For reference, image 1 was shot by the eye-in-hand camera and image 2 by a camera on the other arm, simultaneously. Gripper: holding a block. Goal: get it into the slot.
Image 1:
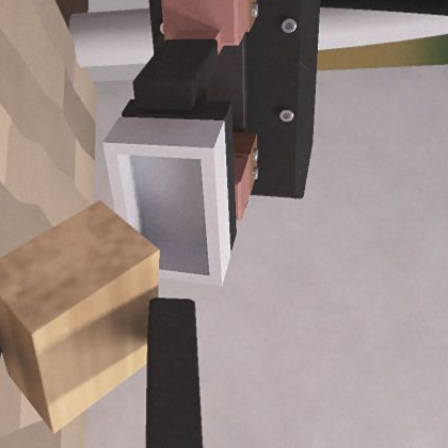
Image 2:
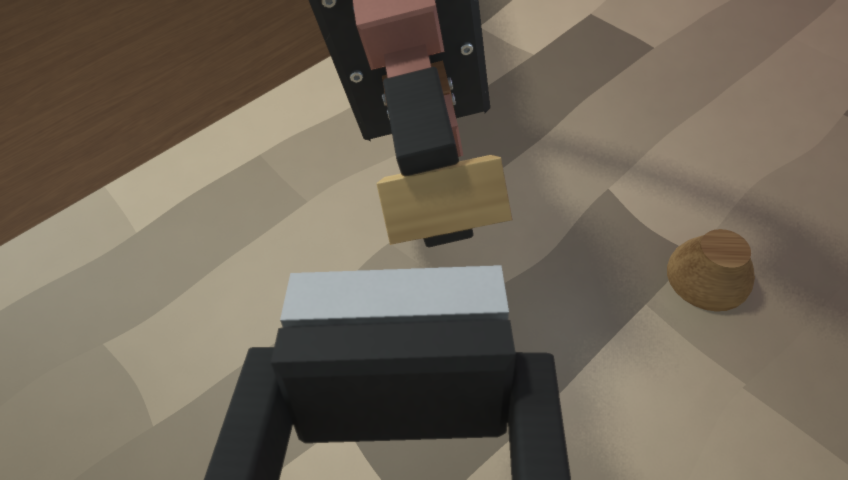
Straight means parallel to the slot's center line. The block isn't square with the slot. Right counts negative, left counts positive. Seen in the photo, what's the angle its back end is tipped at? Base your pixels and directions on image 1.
30°

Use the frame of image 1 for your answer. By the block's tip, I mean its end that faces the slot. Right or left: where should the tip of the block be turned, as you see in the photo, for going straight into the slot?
left

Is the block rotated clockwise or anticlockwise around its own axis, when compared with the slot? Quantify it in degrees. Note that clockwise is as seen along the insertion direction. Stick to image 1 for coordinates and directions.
clockwise, 10°

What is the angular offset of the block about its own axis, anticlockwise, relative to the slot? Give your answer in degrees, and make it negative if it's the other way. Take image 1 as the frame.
-10

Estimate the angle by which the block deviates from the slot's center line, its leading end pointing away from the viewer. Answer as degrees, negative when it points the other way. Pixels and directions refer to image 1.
-14

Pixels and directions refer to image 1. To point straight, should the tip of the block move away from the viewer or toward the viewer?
away

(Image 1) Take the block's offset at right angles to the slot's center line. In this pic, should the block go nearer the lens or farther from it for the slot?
Farther

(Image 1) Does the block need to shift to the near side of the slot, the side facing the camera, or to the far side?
far

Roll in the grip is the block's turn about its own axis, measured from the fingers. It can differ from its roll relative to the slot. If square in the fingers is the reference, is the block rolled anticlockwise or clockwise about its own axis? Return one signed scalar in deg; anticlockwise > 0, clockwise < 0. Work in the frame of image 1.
3
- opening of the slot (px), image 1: [165, 217]
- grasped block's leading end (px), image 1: [130, 281]
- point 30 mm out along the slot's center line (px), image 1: [129, 303]
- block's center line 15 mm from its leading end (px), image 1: [69, 322]
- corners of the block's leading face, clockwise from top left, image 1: [100, 199], [160, 249], [157, 355], [107, 305]
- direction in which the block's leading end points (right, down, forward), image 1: [0.78, -0.45, 0.43]
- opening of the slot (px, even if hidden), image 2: [399, 312]
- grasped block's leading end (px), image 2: [444, 201]
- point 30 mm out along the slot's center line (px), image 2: [401, 223]
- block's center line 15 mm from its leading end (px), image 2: [443, 196]
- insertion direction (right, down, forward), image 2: [0.01, 0.67, -0.74]
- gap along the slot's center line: 34.3 mm
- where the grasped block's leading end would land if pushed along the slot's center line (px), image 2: [451, 300]
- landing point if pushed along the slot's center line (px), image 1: [173, 182]

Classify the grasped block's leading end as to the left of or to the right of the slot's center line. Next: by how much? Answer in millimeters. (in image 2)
right, 11.3 mm

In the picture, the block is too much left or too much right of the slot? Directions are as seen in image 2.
Too much right
